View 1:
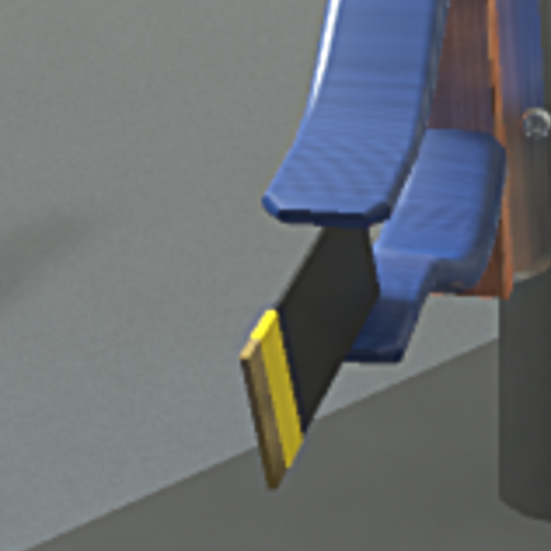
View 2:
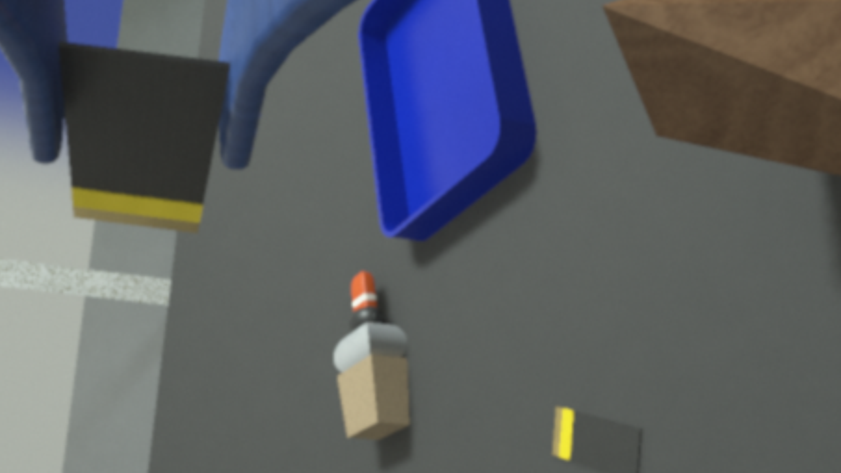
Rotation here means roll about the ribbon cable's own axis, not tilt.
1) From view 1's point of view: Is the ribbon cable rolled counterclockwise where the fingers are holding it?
yes
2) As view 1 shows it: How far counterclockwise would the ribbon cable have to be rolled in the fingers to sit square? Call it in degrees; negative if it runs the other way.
-6
